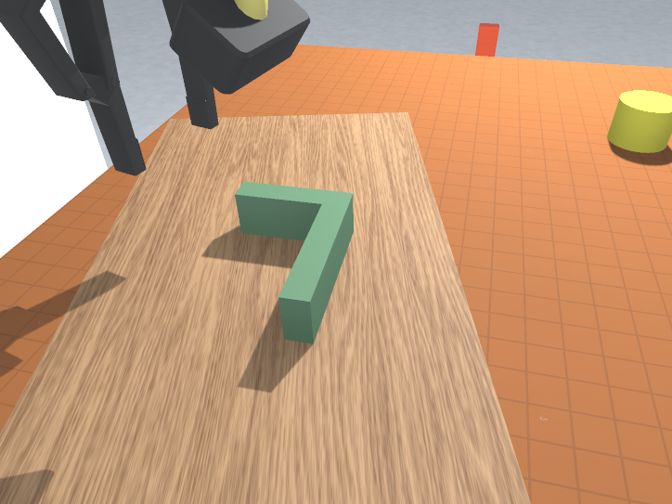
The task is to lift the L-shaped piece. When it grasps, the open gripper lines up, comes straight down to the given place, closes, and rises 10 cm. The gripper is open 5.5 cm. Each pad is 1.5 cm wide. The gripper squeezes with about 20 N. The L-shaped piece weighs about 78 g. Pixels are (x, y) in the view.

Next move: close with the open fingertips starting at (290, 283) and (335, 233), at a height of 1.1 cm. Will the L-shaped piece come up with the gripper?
No.
